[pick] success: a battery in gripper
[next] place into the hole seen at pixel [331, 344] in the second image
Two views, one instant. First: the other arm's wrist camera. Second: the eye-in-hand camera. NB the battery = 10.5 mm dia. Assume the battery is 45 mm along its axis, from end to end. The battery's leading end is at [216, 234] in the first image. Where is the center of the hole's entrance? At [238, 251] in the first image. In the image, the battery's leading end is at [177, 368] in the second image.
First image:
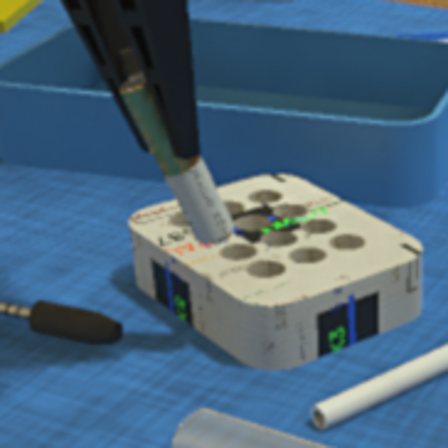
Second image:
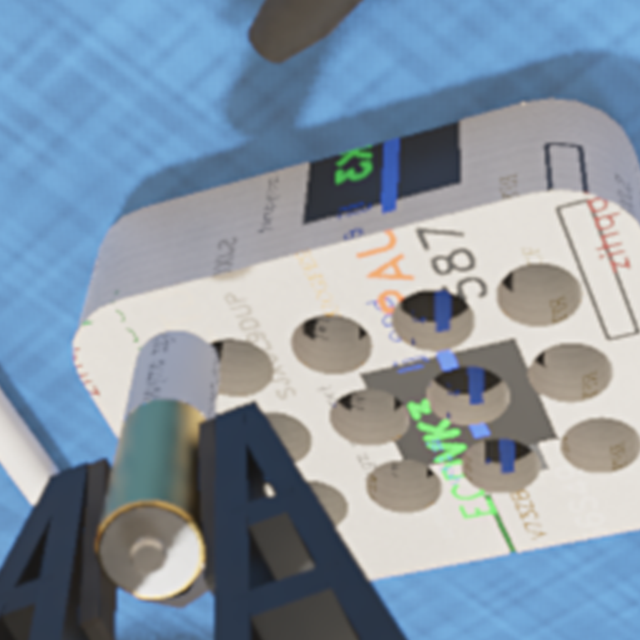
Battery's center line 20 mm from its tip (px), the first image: [182, 167]
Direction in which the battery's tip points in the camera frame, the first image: [0.32, 0.77, 0.55]
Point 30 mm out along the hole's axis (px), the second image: [317, 520]
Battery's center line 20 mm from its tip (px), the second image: [166, 441]
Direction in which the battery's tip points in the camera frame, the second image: [0.03, -0.26, 0.97]
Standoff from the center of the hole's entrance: 15 mm
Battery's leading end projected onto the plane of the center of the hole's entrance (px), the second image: [192, 289]
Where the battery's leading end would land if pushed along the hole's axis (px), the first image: [221, 283]
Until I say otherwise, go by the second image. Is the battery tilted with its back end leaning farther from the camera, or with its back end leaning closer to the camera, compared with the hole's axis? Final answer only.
Closer
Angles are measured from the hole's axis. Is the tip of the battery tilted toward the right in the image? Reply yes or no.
no
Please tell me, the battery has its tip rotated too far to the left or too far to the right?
Too far to the left.
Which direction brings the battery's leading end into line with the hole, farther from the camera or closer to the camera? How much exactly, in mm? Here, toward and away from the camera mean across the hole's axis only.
6 mm farther
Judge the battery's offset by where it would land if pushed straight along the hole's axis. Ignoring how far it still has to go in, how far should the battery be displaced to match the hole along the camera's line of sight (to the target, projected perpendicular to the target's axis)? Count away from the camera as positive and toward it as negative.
+6 mm
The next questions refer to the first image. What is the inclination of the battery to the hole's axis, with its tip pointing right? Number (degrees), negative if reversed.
20
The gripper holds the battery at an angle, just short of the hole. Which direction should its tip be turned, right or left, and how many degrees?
Left, 20 degrees
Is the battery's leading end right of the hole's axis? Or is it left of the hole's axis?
Left
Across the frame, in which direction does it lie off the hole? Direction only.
left
